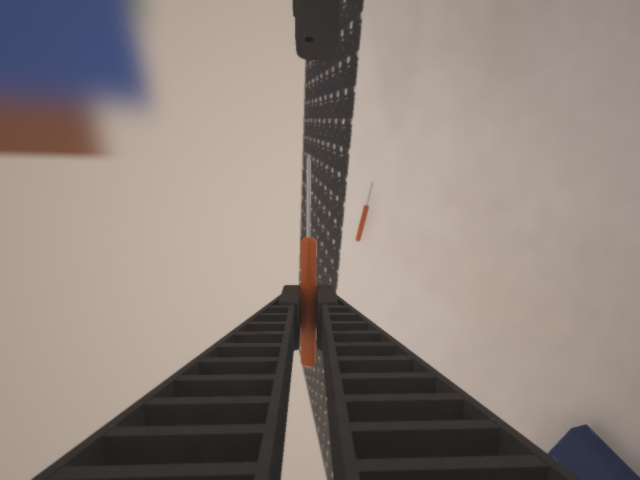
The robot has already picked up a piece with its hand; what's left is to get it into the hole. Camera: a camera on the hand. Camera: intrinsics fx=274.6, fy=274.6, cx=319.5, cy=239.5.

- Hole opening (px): [309, 39]
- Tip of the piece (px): [308, 153]
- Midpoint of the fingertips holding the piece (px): [308, 305]
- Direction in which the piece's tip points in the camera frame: [0.01, -0.99, -0.14]
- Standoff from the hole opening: 44.6 mm
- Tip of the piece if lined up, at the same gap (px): [308, 153]
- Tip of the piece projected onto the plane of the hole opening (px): [309, 38]
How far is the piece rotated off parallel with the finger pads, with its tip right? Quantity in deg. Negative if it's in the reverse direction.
0
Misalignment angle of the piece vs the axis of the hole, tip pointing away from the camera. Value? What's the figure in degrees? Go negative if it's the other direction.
0
